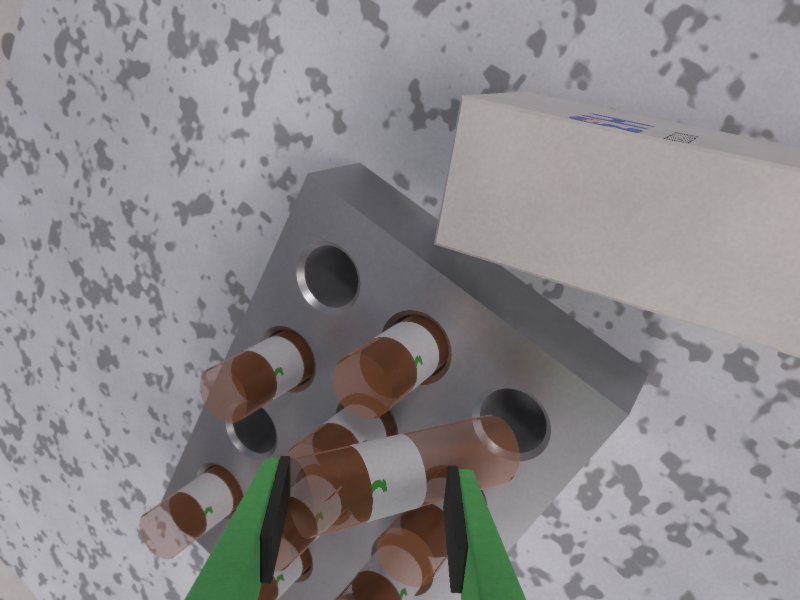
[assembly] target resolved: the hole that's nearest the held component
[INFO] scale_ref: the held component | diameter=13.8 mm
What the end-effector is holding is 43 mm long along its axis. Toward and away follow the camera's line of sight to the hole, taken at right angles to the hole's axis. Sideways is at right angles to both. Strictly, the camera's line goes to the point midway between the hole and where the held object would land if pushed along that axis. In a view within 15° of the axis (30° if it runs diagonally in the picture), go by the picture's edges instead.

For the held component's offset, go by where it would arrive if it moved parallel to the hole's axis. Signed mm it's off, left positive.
-1.4 mm
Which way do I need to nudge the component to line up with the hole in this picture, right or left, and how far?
Left, 1.4 mm
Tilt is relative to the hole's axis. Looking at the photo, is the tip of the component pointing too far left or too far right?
It's pointing too far right.
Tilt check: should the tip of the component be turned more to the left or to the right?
left
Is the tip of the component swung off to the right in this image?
Yes.
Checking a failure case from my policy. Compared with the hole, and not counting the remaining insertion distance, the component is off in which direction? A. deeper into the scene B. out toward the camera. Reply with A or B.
B
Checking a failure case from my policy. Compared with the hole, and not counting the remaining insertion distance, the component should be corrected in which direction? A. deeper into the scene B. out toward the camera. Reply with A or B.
A
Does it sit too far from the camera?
No.
